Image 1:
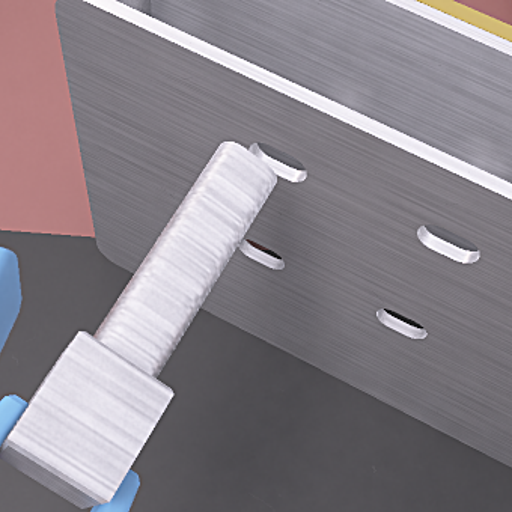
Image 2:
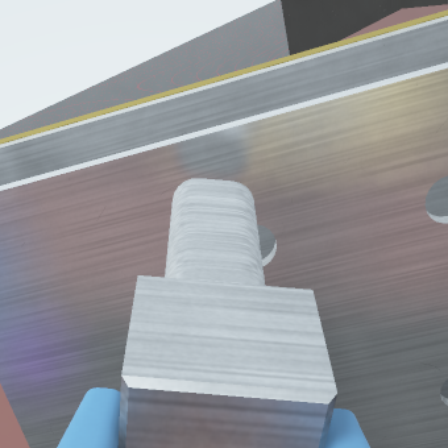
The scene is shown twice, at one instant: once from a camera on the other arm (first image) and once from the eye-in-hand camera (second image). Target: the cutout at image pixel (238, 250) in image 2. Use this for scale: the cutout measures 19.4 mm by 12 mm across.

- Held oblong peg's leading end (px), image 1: [248, 164]
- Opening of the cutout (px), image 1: [277, 162]
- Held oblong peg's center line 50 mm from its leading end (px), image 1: [156, 308]
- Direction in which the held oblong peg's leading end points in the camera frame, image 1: [0.47, -0.80, 0.37]
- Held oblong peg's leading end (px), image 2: [213, 204]
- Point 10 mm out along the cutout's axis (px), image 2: [239, 266]
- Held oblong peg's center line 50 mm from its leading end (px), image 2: [214, 302]
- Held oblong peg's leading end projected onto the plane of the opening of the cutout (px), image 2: [213, 177]
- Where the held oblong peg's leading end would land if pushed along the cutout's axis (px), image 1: [278, 117]
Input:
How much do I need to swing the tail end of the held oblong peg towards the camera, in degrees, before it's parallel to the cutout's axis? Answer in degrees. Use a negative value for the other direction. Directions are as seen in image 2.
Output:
-0.3
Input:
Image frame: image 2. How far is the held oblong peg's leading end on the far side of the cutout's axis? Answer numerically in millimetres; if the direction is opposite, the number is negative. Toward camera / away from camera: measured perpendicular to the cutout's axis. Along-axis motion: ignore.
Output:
-19.0
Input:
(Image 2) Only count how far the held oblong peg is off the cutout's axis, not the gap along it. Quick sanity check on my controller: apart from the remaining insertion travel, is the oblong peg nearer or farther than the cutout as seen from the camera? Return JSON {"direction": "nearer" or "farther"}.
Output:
{"direction": "nearer"}
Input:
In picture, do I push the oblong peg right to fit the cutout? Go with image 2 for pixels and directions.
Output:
Yes
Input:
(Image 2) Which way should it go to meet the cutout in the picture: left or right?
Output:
Right
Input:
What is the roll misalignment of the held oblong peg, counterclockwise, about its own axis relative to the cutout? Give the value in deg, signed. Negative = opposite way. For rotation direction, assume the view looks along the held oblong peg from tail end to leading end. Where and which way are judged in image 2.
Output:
-19.4
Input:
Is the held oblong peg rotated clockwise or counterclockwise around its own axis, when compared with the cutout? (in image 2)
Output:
Clockwise
